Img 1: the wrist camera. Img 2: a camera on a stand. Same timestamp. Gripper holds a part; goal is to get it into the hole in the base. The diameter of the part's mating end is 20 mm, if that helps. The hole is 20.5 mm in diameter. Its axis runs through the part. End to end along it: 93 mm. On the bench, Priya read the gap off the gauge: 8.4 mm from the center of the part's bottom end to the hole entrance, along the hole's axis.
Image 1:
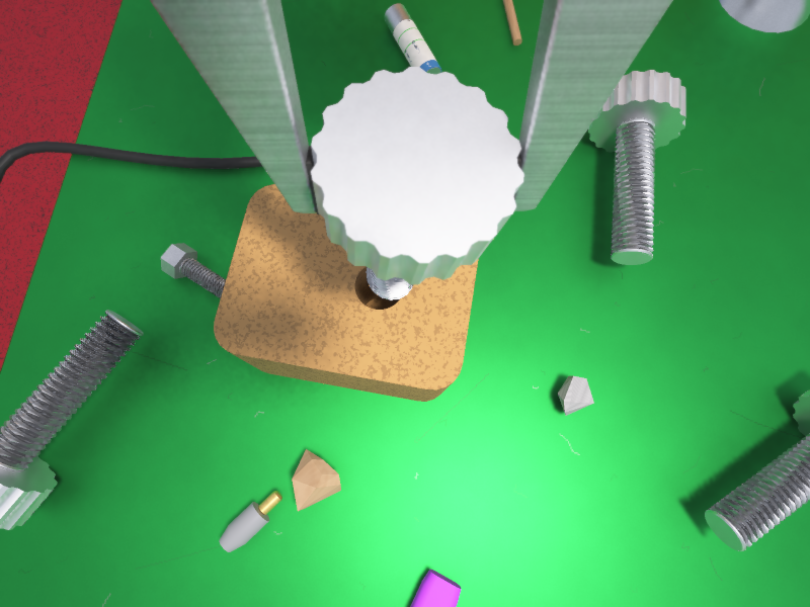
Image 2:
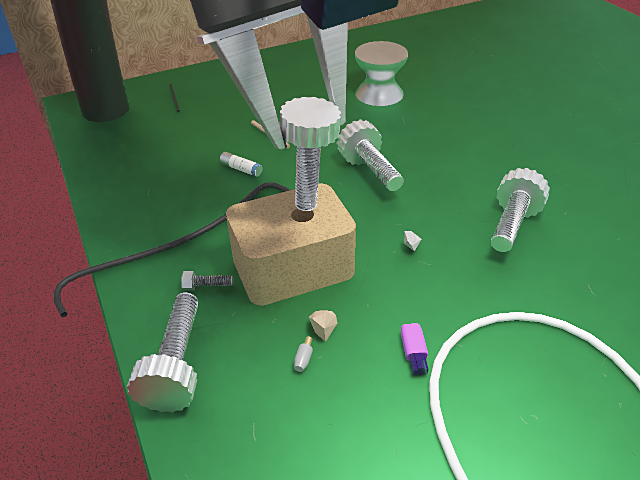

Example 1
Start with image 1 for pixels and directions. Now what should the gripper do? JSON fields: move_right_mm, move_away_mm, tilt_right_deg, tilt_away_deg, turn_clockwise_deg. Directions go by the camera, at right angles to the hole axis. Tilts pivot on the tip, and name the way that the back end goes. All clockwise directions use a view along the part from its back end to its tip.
{"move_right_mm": -4.7, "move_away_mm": -1.2, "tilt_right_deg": -4, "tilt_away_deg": 2, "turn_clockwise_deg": 0}
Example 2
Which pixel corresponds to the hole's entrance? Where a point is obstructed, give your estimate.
x=379, y=285
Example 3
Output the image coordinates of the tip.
x=390, y=276
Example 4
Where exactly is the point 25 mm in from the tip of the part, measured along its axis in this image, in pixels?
x=395, y=256
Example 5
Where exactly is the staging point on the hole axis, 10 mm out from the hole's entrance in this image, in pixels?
x=379, y=278
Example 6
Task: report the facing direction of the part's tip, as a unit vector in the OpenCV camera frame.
[-0.09, 0.23, 0.97]
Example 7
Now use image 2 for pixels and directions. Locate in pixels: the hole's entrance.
x=302, y=214
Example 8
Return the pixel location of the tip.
x=305, y=204
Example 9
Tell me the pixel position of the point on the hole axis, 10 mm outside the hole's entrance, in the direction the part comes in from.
x=302, y=205
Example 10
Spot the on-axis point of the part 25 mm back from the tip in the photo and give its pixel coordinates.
x=307, y=181
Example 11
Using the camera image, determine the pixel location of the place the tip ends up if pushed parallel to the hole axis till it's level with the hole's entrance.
x=306, y=212
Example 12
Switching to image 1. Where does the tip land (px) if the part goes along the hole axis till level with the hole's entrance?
x=390, y=282
